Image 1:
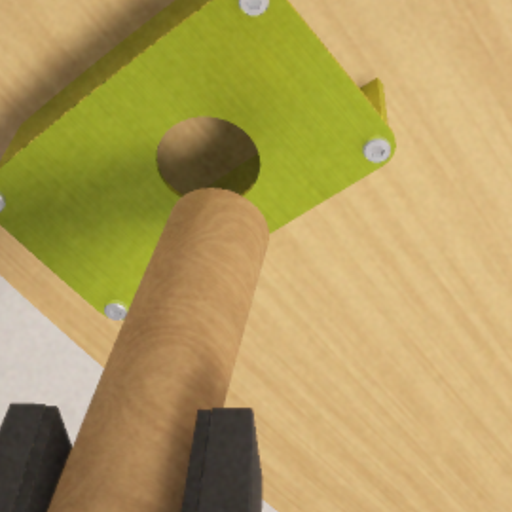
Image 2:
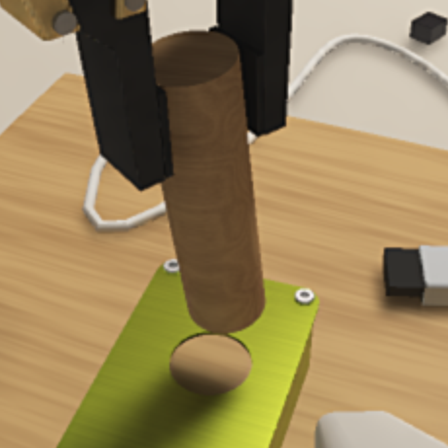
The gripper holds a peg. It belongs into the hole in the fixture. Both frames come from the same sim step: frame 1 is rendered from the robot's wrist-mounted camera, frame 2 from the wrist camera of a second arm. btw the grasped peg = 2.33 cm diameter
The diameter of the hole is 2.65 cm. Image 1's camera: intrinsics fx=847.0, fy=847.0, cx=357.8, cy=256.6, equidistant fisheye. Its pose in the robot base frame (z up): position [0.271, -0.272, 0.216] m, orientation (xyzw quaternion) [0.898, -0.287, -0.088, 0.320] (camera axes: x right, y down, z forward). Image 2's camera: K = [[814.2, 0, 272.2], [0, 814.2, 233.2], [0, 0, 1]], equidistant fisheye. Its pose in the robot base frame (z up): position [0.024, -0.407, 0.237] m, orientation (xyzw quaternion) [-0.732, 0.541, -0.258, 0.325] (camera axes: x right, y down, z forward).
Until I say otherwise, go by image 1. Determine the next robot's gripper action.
Tilt the peg's rear end 6.5° to the right and 2.1° toward the viewer, pivoting on its tip. Shift the peg 5.7 mm to the left. Then guide it straight in.
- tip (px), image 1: (218, 230)
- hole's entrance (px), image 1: (207, 162)
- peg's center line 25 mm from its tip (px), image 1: (192, 304)
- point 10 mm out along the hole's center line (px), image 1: (202, 184)
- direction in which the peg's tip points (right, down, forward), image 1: [0.09, -0.63, 0.77]
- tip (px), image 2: (226, 302)
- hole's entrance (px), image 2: (210, 362)
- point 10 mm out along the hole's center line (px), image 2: (209, 341)
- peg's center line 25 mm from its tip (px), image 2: (217, 244)
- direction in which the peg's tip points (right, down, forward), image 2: [0.06, 0.70, 0.71]
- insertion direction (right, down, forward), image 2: [-0.03, 0.75, 0.66]
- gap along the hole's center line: 25.7 mm
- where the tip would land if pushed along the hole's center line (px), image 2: (227, 358)
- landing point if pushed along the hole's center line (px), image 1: (229, 168)
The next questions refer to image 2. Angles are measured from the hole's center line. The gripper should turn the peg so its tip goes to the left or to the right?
So the tip goes to the left.
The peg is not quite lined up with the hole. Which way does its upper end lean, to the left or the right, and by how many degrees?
To the left, 5.4°
